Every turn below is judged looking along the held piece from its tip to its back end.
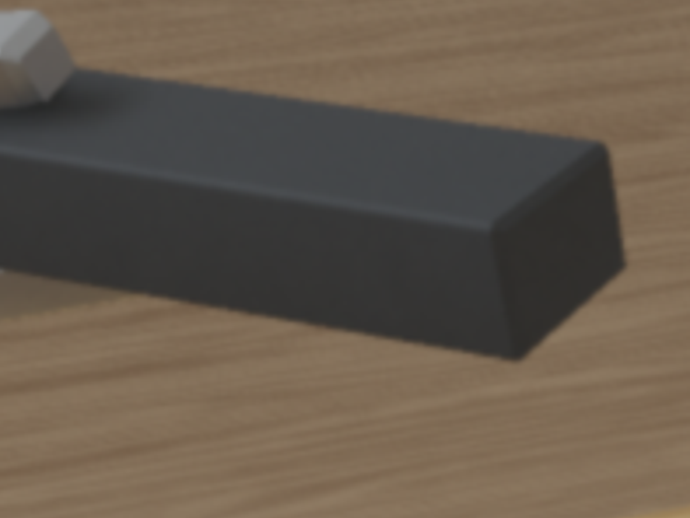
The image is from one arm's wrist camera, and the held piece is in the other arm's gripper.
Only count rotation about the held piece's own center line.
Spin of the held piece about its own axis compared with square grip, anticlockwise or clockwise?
Clockwise
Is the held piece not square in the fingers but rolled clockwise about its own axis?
Yes
